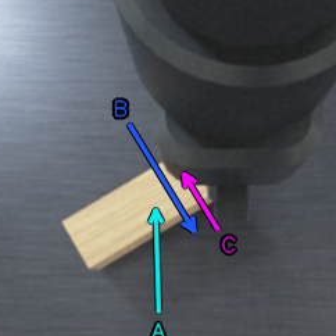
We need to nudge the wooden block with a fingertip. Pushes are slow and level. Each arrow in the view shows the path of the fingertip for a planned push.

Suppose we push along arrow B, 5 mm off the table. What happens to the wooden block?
It slides, and turns clockwise by about 65° (seen from above).
